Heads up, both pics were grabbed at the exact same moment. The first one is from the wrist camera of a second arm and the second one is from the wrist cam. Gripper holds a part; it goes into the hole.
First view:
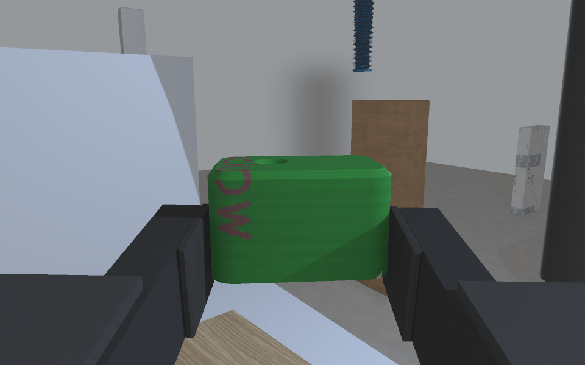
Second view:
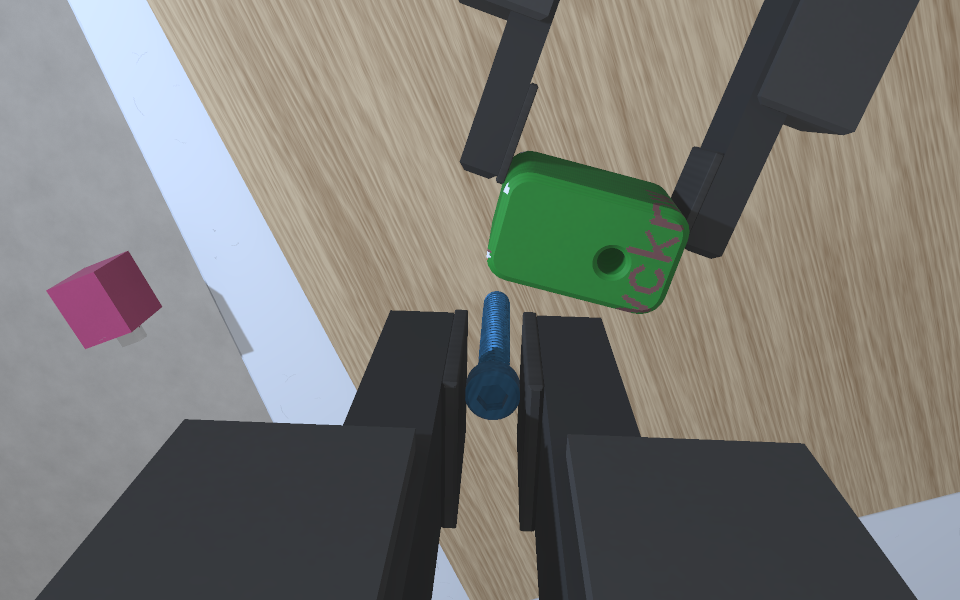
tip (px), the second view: (496,302)
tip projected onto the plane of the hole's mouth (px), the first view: (359,156)
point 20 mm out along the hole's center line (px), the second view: (626,310)
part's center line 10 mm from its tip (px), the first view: (363,17)
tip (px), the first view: (362,71)
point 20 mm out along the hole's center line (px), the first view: (269,52)
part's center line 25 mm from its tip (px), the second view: (493,379)
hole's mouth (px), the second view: (611,263)
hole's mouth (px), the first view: (271,161)
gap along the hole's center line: 16.9 mm
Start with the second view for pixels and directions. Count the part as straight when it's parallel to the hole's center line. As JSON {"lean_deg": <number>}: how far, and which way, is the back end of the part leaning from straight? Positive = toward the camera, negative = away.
{"lean_deg": 2}
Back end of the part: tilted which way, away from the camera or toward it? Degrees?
Toward the camera, 2°
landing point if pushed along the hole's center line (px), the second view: (501,264)
